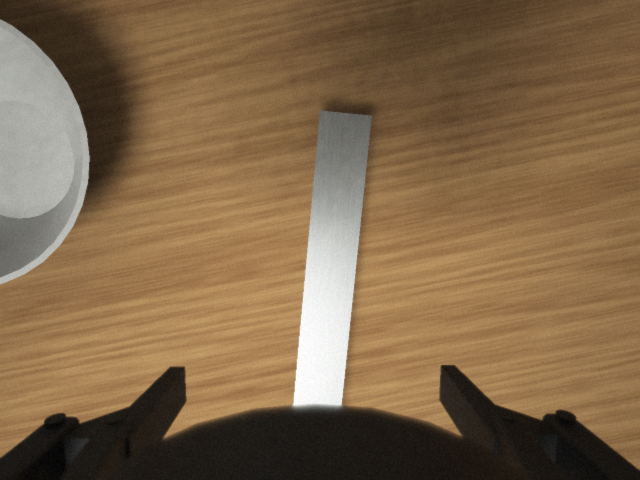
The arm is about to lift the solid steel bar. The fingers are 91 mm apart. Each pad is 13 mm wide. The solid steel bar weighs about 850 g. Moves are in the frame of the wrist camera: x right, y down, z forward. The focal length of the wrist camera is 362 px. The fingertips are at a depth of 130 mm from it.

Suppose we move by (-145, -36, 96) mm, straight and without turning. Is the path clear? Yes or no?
No

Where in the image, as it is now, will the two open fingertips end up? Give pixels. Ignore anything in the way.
(9, 264) and (157, 264)

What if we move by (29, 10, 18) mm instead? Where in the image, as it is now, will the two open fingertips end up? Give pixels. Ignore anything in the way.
(272, 390) and (495, 389)
